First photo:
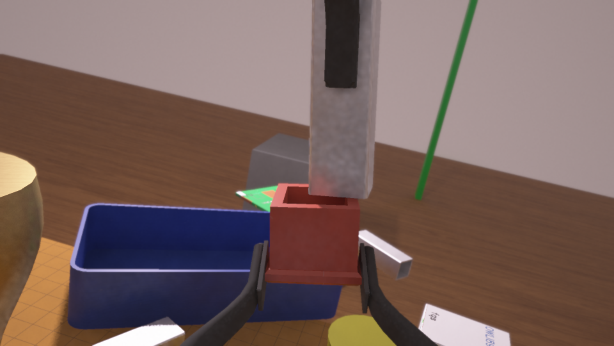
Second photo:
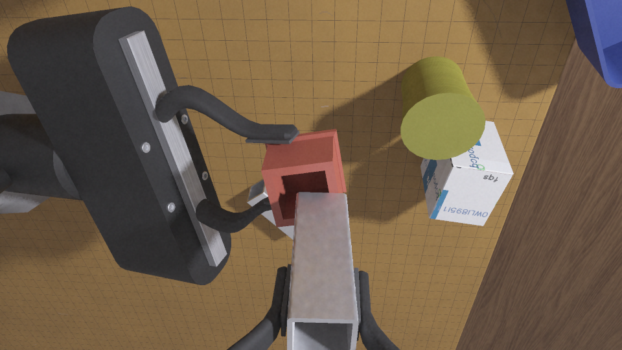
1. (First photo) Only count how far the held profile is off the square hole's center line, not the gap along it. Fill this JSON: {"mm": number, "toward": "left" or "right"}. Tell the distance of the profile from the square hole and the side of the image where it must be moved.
{"mm": 9, "toward": "left"}
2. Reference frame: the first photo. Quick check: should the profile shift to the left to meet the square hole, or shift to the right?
It should shift to the left.
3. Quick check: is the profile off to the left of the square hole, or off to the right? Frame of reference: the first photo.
It's off to the right.
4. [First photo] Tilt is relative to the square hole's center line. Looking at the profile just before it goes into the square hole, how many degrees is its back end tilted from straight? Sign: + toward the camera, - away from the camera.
-2.0°
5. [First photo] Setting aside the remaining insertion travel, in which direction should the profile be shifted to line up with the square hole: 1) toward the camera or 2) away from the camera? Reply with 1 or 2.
1
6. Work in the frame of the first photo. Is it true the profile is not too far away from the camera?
No
